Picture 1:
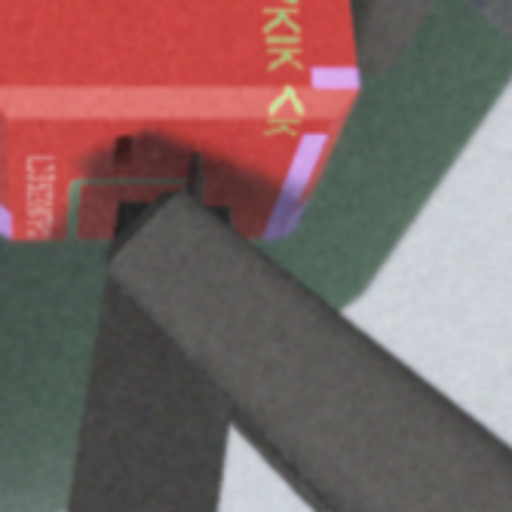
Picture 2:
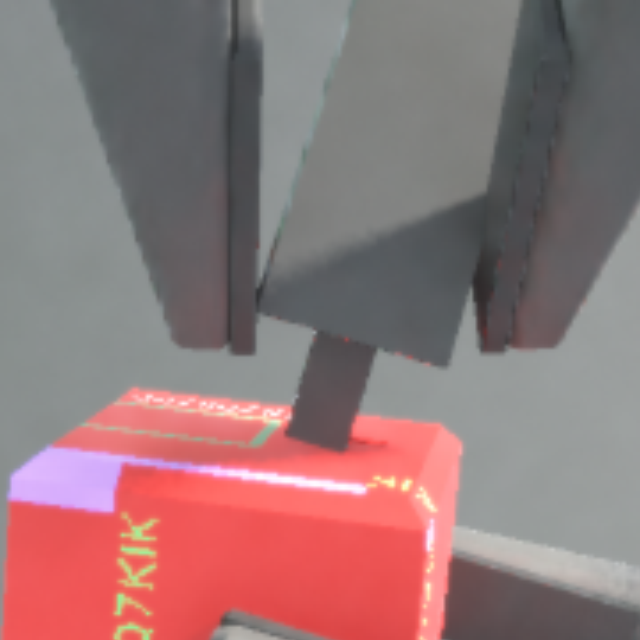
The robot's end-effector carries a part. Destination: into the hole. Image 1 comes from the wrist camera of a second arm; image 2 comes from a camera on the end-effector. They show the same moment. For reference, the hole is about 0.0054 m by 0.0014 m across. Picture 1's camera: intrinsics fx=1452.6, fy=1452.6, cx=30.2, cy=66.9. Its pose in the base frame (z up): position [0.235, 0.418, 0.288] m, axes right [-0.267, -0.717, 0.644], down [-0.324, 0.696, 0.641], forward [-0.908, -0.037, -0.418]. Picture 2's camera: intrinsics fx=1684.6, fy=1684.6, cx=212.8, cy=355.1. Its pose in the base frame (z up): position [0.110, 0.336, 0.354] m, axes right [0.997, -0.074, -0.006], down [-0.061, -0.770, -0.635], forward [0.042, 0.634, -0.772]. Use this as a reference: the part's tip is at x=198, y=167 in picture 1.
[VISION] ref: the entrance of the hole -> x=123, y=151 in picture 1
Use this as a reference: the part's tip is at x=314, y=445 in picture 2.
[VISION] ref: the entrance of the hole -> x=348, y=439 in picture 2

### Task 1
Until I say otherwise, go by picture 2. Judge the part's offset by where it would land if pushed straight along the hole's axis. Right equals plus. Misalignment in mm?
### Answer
-2.6 mm
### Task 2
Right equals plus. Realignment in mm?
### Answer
2.6 mm
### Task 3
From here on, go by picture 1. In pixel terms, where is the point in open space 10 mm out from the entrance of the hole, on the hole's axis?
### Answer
x=127, y=271
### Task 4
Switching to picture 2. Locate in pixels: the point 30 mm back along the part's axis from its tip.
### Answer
x=431, y=55
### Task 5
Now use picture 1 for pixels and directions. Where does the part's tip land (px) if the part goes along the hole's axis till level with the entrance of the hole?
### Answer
x=198, y=160
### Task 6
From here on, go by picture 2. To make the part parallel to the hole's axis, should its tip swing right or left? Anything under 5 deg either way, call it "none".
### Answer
Right
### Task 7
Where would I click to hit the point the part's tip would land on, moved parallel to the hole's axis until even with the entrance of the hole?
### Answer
x=313, y=454
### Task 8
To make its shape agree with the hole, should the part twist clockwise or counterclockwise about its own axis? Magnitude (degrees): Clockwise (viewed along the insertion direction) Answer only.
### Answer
Clockwise, 12 deg
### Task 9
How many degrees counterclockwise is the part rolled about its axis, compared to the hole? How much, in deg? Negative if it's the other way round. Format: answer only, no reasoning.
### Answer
12
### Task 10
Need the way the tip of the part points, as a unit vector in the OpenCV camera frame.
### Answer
[-0.29, 0.96, 0.02]
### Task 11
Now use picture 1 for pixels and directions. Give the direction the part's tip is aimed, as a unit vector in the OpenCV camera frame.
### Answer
[0.19, -0.78, 0.60]
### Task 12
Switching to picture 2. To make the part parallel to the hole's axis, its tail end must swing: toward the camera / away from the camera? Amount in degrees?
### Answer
Toward, 10 deg
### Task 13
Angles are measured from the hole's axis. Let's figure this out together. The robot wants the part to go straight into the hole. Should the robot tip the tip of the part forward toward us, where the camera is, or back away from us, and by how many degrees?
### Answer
Back away from us, 10 degrees.
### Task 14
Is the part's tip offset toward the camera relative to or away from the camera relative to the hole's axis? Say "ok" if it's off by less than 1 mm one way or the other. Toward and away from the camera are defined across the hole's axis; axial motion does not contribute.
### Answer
Toward
